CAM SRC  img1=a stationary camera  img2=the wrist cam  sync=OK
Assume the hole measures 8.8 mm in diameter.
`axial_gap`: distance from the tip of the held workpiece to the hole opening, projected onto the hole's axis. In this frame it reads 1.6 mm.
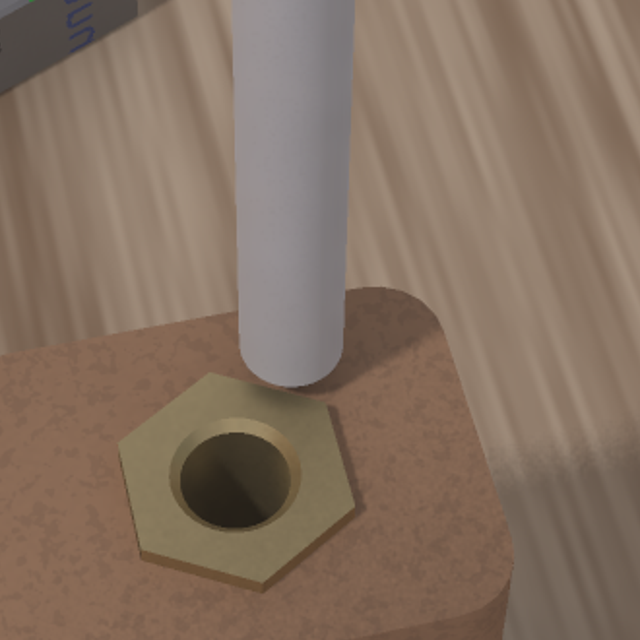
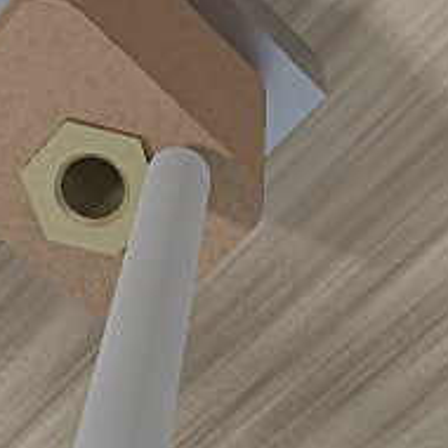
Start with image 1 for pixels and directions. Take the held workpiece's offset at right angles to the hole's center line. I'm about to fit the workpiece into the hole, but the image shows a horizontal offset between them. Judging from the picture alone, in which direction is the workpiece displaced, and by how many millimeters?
Right, 4.5 mm.
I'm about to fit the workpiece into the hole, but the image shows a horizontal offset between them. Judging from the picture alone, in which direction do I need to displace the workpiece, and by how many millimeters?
Left, 4.5 mm.
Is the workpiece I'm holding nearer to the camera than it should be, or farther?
It's farther than it should be.
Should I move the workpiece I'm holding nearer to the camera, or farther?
I should move it nearer.
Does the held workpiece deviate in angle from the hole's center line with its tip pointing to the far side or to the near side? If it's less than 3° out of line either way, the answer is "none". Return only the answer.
none
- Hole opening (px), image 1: (235, 474)
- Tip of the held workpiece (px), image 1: (291, 342)
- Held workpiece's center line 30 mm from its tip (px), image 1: (292, 113)
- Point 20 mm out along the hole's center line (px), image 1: (232, 330)
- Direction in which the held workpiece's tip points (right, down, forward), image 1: [-0.01, 0.64, 0.77]
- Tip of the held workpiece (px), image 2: (178, 177)
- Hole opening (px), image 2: (91, 190)
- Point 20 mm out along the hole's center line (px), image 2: (72, 253)
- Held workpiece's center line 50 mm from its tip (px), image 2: (139, 366)
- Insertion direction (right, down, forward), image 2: [0.03, -0.61, 0.79]
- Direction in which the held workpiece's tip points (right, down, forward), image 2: [0.04, -0.62, 0.79]
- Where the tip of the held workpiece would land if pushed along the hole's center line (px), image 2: (179, 173)
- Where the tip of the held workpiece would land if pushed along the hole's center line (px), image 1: (291, 353)
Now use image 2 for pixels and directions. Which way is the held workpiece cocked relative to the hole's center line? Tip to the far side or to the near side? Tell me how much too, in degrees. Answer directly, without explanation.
Near side, 0.5°
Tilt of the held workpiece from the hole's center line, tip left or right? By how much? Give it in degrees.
Right, 0.7°
